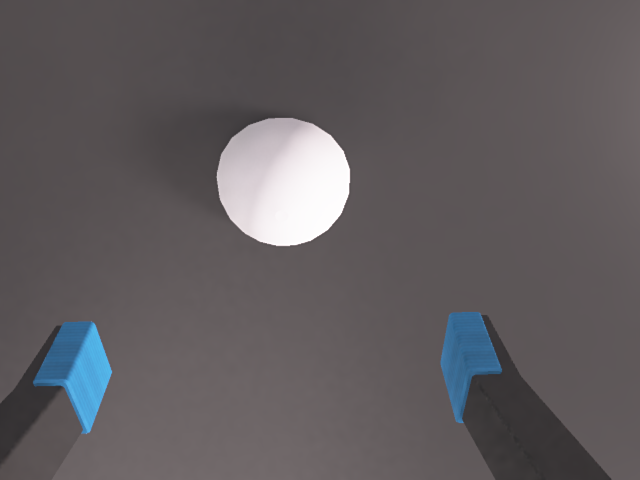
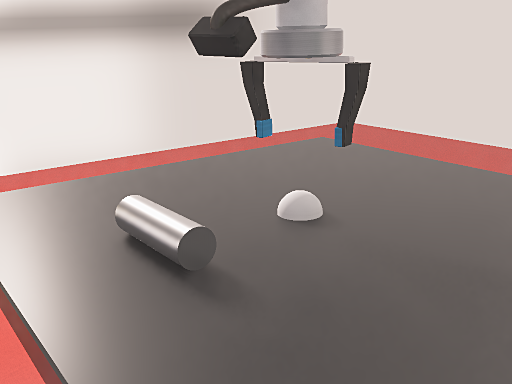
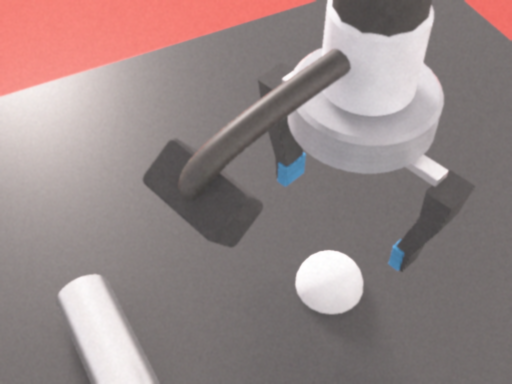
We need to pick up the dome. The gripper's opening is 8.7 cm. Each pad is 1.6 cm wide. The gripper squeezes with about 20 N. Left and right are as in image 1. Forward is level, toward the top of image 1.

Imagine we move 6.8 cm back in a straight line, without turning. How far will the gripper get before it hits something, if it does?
All the way
